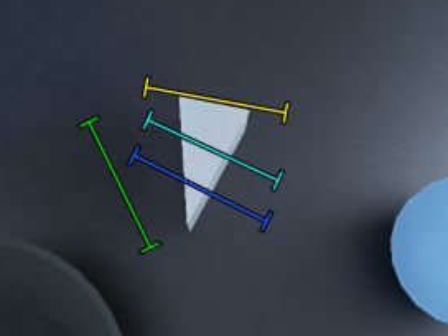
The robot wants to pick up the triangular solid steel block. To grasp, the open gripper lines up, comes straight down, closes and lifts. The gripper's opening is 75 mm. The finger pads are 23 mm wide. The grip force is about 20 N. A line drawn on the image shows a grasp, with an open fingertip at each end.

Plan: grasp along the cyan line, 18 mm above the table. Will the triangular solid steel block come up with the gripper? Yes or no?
Yes
